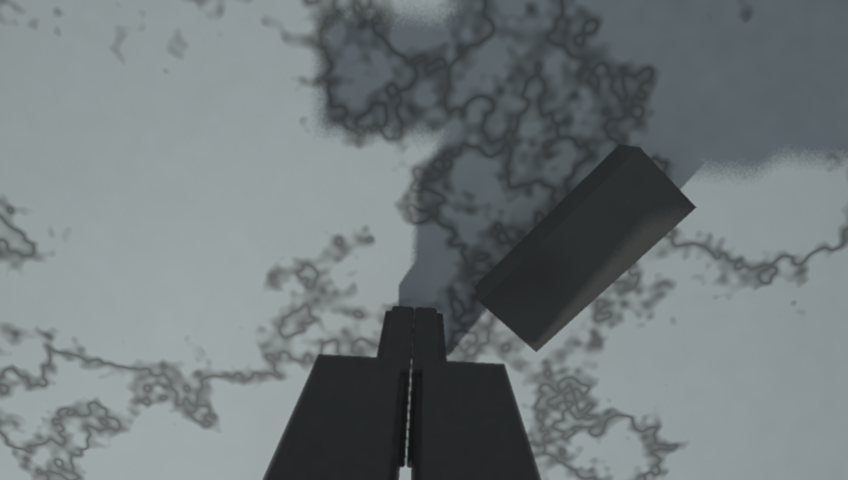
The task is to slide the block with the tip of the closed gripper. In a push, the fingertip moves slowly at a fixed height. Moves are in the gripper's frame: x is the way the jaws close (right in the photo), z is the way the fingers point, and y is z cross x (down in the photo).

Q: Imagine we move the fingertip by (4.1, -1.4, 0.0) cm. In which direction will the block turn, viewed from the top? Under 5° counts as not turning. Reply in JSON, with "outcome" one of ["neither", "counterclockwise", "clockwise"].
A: {"outcome": "counterclockwise"}

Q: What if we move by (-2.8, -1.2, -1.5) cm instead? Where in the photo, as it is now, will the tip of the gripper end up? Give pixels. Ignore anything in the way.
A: (296, 325)
